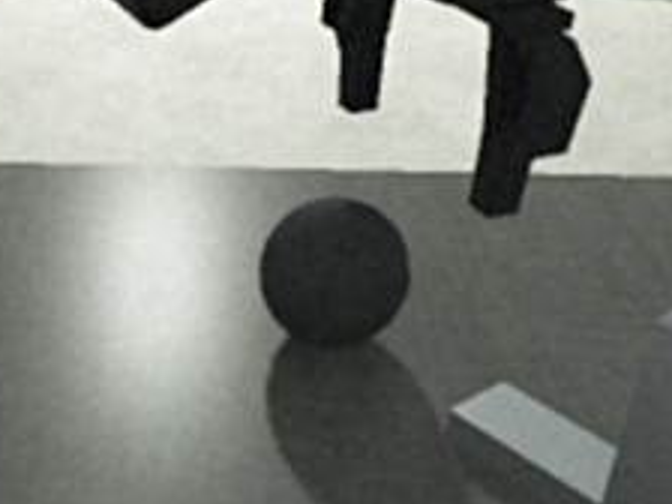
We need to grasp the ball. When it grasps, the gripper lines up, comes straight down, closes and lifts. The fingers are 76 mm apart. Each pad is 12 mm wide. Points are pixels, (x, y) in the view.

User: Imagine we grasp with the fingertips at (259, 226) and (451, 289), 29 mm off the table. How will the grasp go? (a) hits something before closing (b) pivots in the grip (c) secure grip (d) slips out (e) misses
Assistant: c
